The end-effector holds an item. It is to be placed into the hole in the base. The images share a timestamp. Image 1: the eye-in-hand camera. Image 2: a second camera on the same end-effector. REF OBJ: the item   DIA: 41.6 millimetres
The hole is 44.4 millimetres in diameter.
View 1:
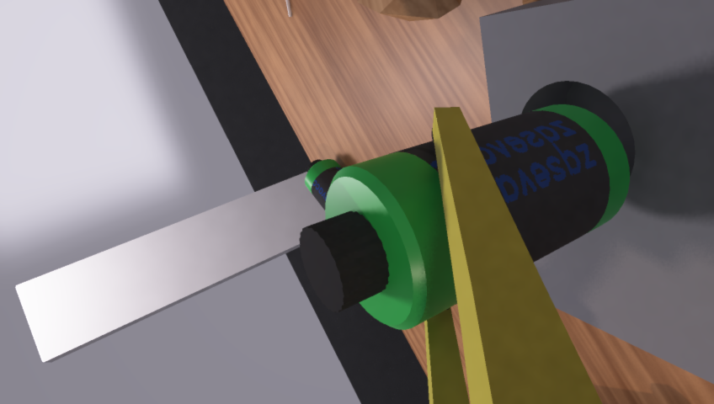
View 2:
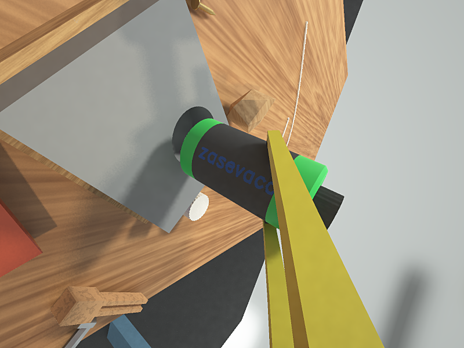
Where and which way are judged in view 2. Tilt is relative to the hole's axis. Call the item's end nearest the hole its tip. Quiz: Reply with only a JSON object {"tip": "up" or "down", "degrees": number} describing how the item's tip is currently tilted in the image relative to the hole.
{"tip": "up", "degrees": 4.4}
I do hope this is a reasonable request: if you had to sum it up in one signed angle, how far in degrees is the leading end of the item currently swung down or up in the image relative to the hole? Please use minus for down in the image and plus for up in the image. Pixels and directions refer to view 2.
+4.4°
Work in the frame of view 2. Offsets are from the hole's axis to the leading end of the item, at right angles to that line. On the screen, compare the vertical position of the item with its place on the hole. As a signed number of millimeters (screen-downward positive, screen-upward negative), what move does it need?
-5.5 mm
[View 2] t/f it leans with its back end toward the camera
false
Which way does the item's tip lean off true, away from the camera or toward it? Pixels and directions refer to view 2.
Toward
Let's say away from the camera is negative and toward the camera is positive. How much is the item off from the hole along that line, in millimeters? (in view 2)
+6.1 mm
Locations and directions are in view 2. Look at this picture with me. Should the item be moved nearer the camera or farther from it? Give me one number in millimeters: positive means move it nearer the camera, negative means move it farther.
-6.1 mm
